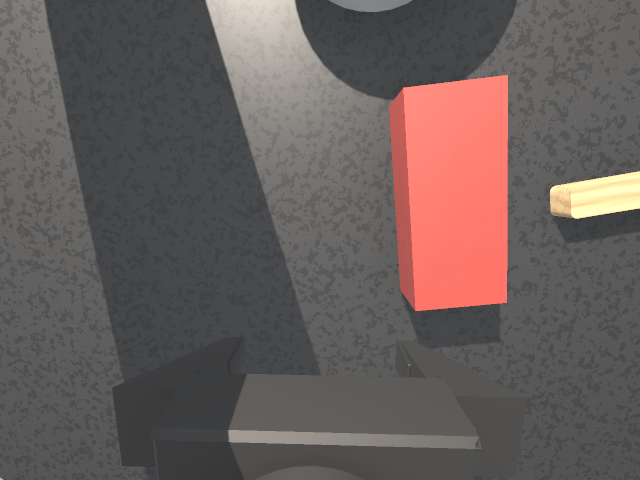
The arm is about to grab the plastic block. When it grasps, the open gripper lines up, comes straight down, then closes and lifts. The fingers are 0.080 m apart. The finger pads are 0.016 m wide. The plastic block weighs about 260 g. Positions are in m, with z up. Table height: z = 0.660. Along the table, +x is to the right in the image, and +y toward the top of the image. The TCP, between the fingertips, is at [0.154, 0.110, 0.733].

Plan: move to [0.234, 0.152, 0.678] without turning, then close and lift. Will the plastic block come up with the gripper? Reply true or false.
true
